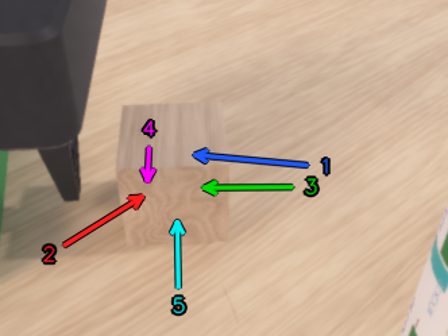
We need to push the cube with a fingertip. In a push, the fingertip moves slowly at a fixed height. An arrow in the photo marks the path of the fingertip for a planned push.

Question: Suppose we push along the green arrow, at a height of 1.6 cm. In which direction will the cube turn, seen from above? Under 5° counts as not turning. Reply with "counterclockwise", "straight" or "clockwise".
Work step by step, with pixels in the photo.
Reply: The push goes from (291, 187) to (204, 187).
In the photo, it goes mostly left.
The center of mass is at (175, 172). Projected to the push's height, it's at (176, 188).
The push's line passes through the center of mass.
Pushing left, through the center of mass, slides it with almost no turn.
Answer: straight
